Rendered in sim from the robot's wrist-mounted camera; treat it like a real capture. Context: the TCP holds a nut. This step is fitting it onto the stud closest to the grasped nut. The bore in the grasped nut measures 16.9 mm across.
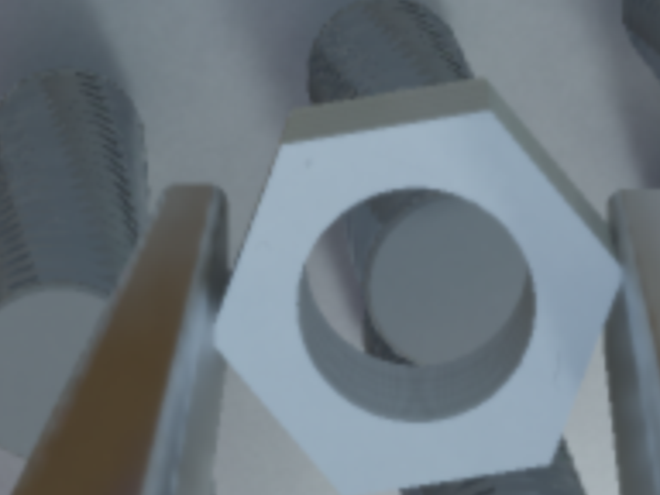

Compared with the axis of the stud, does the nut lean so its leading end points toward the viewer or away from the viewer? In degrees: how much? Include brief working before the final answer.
If it were straight, the nut would be seen about 24° from end-on
It's seen about 14° from end-on
Its tail end leans 24 - 14 = 10° toward the viewer, so its leading end points away from the viewer
=> Away, 10°
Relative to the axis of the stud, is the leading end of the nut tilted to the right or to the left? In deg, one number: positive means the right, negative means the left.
+4
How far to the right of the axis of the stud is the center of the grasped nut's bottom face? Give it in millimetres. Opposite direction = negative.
-2.6
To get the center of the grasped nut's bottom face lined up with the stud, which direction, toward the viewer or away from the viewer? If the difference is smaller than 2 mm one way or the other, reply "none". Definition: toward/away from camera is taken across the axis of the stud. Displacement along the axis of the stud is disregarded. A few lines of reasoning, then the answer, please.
Leading end at (416, 256), stud at (461, 283)
Gap along the axis ≈ 6.1 mm
Pushed straight on, it lands at (406, 226)
Its miss has a component of 71.7 px toward the viewer
Scale that way ≈ 11.76 px/mm
Offset = 71.7 / 11.76 = 6.1 mm
=> Away
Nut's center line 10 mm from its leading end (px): (416, 292)
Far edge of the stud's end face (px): (487, 362)
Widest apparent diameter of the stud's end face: 183 px
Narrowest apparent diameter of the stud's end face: 168 px
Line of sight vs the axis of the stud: 25°
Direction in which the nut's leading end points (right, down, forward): [0.02, -0.08, 1.00]
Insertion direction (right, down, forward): [-0.11, -0.22, 0.97]
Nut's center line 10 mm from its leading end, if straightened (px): (434, 311)
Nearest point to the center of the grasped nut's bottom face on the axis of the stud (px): (472, 315)
